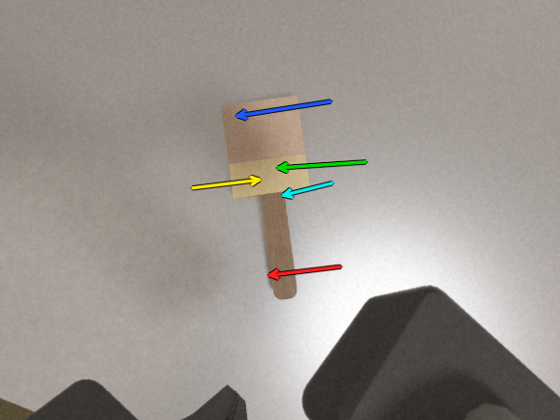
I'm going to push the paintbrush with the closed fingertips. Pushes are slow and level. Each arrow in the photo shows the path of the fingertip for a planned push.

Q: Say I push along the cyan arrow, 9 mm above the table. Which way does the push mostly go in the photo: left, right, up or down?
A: left

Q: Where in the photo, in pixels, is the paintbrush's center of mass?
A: [270, 179]

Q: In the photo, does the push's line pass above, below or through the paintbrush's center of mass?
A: Below it

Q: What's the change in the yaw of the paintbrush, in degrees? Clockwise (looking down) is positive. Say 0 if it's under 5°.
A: 15
